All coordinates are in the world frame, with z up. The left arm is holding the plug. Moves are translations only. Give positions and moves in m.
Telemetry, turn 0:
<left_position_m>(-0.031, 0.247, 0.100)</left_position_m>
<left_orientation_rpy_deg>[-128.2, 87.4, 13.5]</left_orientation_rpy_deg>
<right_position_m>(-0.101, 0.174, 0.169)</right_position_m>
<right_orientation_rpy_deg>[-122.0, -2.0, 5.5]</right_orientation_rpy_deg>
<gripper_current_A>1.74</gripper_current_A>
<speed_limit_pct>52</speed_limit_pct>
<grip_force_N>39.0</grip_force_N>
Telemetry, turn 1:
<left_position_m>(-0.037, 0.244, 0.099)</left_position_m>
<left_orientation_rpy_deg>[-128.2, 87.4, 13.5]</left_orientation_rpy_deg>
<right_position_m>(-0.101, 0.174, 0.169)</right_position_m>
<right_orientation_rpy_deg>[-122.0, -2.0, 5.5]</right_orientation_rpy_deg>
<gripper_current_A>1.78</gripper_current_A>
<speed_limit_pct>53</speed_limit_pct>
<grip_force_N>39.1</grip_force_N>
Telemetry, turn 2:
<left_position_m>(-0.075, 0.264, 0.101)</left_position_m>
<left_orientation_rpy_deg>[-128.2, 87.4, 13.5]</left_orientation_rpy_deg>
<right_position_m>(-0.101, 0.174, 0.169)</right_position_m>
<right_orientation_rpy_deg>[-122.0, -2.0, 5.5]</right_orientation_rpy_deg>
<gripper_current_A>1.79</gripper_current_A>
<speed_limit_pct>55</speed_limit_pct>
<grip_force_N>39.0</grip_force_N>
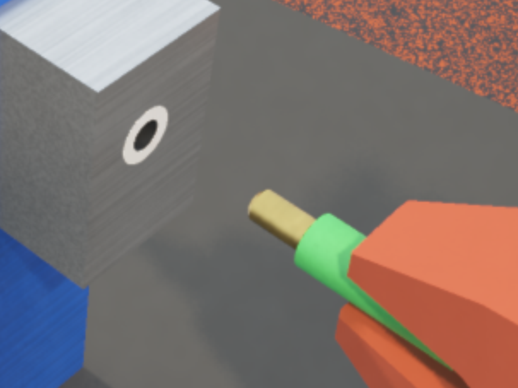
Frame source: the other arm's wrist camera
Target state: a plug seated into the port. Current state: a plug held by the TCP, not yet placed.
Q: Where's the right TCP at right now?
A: (-0.101, 0.174, 0.169)
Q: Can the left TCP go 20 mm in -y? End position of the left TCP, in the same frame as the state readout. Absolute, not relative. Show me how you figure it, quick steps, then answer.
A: Now at (-0.075, 0.264, 0.101)
Move by (0.000, -0.020, 0.000)
x: -0.075 + 0.000 = -0.075
y: 0.264 - 0.020 = 0.244
z: 0.101 + 0.000 = 0.101
So: (-0.075, 0.244, 0.101)
